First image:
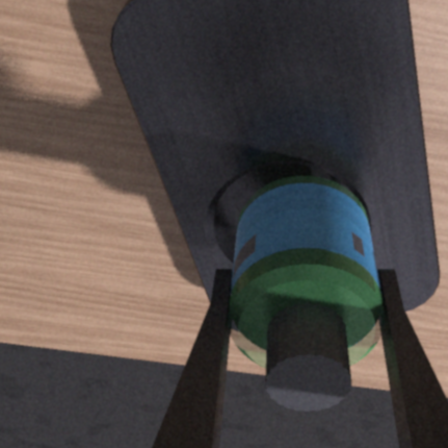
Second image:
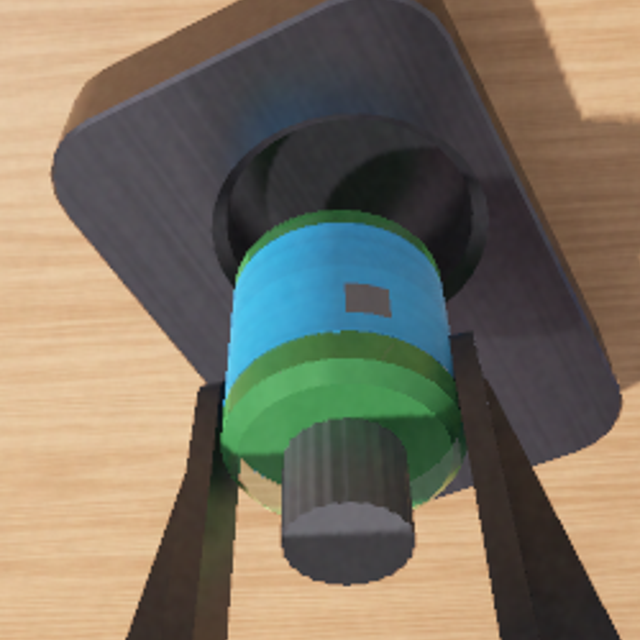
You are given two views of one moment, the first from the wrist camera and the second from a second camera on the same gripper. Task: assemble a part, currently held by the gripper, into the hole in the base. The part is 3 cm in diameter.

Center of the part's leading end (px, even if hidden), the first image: [302, 225]
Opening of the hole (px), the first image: [287, 232]
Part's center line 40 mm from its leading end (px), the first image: [307, 361]
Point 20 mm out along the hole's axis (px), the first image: [288, 289]
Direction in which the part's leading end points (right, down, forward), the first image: [0.00, -0.55, 0.83]
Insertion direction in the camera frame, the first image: [0.00, -0.55, 0.83]
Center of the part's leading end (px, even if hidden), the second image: [337, 285]
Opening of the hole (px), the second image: [350, 234]
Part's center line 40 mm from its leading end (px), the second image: [346, 508]
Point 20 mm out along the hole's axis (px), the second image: [355, 325]
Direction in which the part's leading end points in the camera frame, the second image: [-0.01, -0.59, 0.81]
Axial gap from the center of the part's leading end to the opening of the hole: 4.4 mm
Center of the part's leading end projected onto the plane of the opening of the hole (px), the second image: [336, 267]
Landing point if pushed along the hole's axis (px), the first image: [302, 214]
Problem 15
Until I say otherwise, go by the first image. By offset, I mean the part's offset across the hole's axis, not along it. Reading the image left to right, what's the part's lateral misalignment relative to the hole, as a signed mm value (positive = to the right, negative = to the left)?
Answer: +3.6 mm
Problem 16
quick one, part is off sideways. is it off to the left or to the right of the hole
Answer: to the right
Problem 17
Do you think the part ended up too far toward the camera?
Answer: Yes
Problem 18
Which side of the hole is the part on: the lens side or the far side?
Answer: the lens side
